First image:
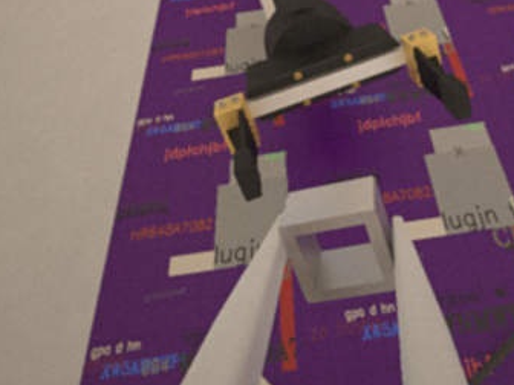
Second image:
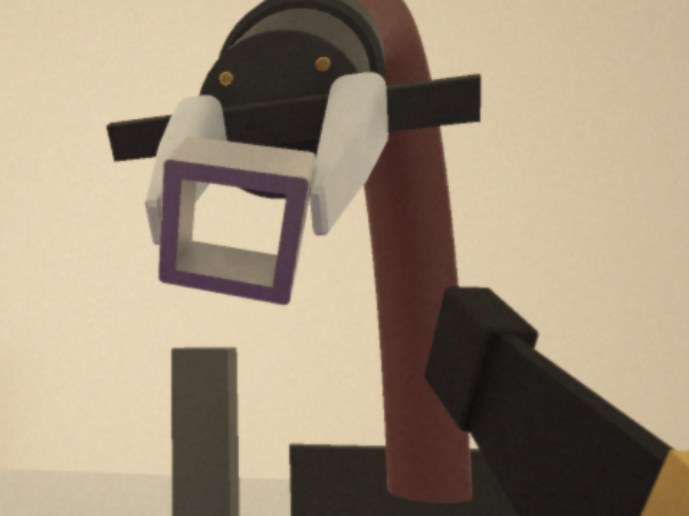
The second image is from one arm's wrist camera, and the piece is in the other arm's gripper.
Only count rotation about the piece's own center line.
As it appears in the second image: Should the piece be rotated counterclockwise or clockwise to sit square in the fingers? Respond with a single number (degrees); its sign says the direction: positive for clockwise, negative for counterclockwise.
-14.0
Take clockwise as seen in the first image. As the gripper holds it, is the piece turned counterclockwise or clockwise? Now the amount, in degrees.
14.0° counterclockwise
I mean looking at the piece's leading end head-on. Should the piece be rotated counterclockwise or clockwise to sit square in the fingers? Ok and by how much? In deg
14.0° counterclockwise
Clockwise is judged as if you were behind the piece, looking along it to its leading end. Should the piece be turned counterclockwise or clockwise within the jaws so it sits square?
Clockwise
